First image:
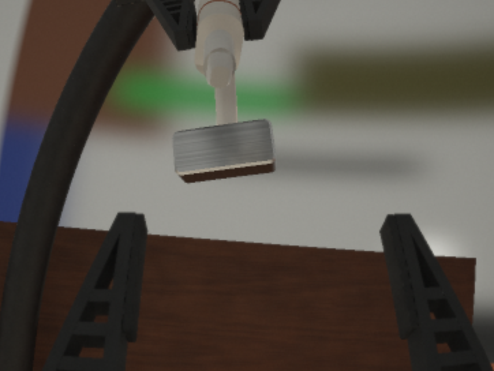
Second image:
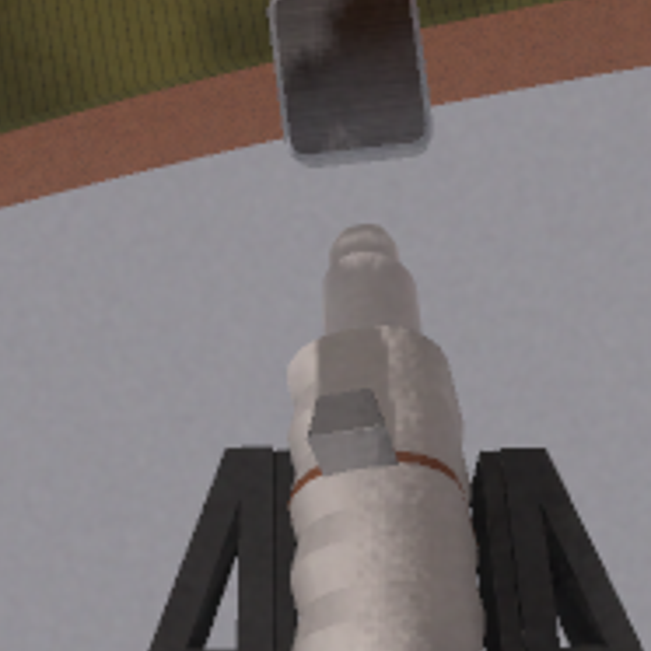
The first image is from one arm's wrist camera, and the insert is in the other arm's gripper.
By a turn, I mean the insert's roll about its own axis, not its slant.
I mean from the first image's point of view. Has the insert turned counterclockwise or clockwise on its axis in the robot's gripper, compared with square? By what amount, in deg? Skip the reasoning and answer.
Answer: 16° clockwise
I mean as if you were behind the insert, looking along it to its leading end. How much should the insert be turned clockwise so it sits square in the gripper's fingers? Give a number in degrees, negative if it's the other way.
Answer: 16
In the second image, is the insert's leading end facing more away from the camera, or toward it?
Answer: Away
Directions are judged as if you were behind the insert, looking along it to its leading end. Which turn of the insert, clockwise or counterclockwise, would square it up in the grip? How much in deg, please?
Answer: 16° clockwise
